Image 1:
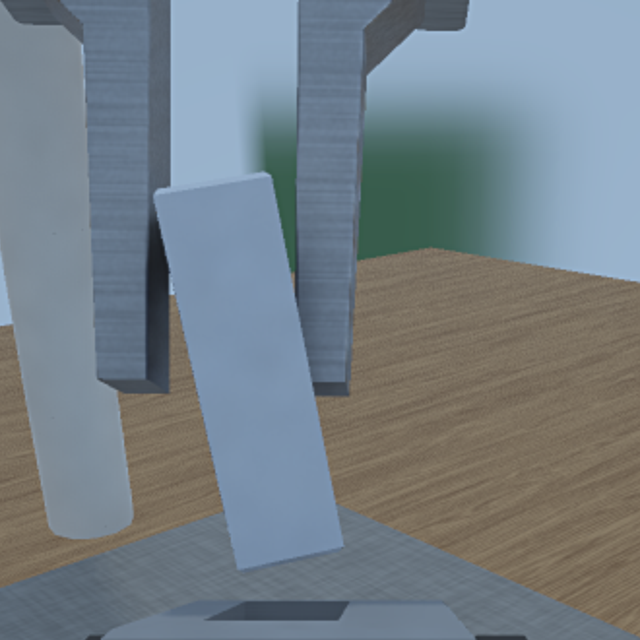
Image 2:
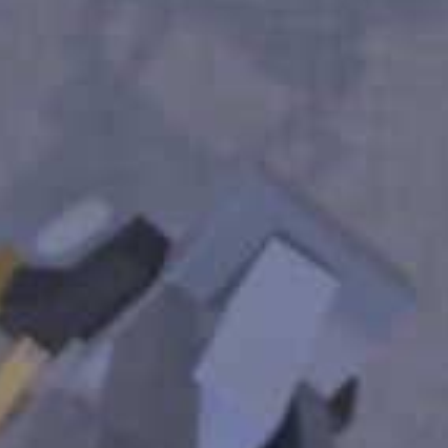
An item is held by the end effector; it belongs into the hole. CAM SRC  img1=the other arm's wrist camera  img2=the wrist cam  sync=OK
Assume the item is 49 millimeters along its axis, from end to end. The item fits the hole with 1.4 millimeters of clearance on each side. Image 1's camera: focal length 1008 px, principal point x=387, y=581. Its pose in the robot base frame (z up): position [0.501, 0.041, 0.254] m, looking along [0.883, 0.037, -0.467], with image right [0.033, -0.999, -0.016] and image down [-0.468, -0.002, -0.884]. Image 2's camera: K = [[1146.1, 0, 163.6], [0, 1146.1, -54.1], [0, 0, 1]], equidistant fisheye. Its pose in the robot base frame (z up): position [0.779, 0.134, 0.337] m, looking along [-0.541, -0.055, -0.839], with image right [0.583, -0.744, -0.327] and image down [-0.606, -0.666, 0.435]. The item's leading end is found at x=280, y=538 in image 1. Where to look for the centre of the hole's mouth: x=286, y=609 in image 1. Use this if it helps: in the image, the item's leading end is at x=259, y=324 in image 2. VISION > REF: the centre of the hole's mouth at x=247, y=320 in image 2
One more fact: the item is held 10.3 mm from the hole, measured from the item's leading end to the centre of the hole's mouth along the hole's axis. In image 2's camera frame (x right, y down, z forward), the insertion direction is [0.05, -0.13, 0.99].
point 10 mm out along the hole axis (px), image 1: x=285, y=540
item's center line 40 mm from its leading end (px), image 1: x=221, y=262
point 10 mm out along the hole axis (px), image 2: x=248, y=343
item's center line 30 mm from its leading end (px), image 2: x=213, y=409
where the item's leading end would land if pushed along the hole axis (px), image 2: x=257, y=300
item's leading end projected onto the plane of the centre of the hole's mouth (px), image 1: x=280, y=607
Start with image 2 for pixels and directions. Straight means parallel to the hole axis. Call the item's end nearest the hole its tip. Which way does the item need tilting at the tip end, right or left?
Left
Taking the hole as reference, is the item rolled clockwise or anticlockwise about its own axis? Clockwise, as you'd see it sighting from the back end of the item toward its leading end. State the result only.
anticlockwise
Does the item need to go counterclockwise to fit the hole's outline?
No
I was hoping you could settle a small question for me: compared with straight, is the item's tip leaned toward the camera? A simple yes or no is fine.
Yes
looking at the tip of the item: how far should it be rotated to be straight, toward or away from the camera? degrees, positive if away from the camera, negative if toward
+2°
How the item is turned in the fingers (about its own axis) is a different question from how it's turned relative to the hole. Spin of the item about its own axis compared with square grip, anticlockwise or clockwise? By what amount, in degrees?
anticlockwise, 11 deg
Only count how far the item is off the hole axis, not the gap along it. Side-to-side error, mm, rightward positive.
2.3 mm
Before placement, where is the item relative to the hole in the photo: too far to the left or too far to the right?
It's too far to the right.
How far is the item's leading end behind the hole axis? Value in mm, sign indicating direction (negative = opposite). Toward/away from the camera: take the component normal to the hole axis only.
-4.2
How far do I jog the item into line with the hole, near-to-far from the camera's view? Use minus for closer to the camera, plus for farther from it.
+4.2 mm
